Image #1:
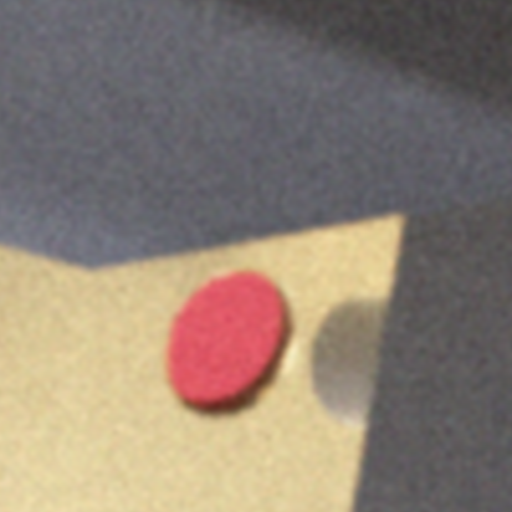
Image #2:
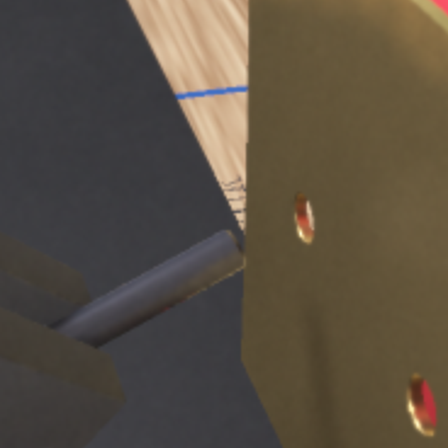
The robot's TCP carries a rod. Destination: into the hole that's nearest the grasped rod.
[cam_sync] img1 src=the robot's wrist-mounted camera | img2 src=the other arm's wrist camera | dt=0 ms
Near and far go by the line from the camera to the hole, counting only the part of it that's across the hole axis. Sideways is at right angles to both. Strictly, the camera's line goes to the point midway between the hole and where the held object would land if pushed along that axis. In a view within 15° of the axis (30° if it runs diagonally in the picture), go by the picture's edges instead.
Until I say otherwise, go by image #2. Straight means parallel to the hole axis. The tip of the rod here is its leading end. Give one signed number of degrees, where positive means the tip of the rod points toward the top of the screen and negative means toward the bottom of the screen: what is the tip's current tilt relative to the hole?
17
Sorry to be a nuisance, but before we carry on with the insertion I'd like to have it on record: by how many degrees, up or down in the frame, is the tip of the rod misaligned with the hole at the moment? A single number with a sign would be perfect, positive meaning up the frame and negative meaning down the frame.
+17°
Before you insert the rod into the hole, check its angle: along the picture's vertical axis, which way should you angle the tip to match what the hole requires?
Down
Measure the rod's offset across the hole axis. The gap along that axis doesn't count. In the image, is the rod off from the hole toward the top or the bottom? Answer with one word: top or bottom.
bottom
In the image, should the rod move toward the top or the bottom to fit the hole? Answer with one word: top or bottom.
top
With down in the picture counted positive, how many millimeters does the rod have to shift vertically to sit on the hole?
-2.1 mm
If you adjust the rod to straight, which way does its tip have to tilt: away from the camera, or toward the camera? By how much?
Away from the camera, 6 degrees
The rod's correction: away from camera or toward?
Toward the camera.
